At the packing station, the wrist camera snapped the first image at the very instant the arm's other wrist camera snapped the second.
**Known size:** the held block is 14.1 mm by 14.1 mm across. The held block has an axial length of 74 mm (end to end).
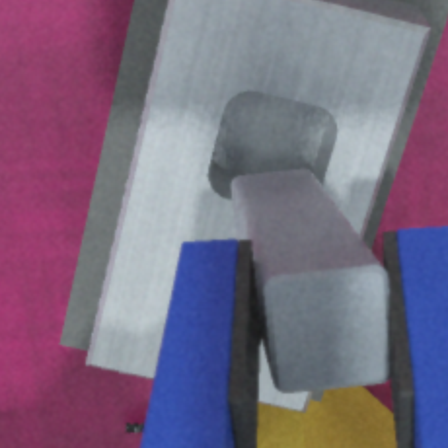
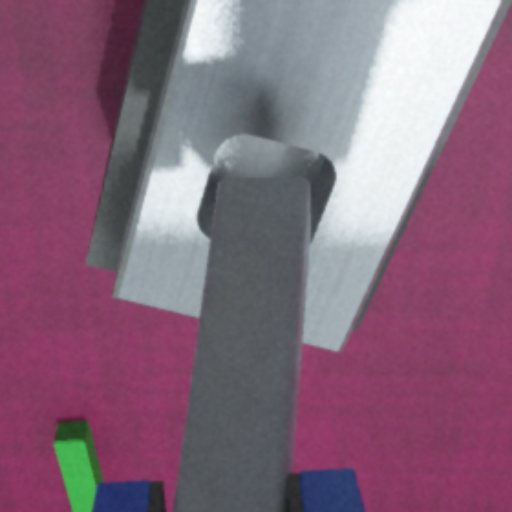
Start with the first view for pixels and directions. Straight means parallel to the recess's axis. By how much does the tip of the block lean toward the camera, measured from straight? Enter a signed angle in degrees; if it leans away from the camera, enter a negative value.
-11°
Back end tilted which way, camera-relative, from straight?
Toward the camera.
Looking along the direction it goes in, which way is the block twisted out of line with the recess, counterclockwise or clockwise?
It's twisted 20° counterclockwise out of line.
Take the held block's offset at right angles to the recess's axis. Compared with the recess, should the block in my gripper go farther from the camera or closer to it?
It should go closer to the camera.
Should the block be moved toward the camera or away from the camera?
toward the camera
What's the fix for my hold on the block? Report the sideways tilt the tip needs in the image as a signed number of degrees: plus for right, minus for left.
4°
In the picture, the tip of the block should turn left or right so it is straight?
right
